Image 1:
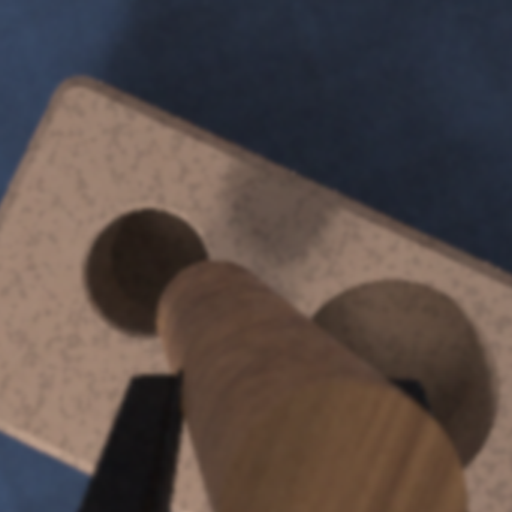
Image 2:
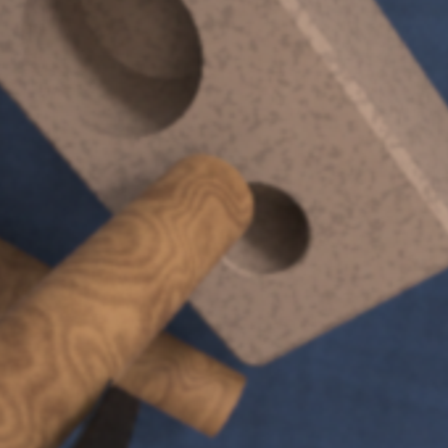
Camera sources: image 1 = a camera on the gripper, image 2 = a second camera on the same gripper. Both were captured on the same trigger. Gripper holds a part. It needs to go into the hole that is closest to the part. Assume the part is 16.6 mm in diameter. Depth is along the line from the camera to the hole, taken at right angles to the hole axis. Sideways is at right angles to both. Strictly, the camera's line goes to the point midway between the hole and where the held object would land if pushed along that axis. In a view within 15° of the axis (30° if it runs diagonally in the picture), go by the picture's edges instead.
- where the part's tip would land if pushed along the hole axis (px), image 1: (218, 311)
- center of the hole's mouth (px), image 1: (148, 271)
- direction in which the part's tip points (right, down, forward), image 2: [0.29, -0.49, 0.82]
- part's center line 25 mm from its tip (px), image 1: (233, 344)
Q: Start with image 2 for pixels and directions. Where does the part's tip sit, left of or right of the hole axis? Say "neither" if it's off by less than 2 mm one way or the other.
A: left
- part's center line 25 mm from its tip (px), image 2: (145, 263)
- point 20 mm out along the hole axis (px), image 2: (232, 288)
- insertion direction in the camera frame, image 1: [0.01, 0.08, 1.00]
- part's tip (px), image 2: (207, 200)
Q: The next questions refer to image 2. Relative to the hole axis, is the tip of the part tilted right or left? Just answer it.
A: right
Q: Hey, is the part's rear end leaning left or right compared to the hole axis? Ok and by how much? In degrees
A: 7.9 deg left
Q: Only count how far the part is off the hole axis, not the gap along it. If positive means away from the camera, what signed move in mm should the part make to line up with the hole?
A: +6.3 mm
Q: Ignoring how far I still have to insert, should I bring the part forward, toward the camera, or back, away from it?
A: I should bring it back.
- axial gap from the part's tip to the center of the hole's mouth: 8.9 mm
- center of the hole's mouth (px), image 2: (258, 231)
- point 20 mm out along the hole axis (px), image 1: (132, 284)
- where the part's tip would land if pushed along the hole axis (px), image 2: (220, 177)
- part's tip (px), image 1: (215, 318)
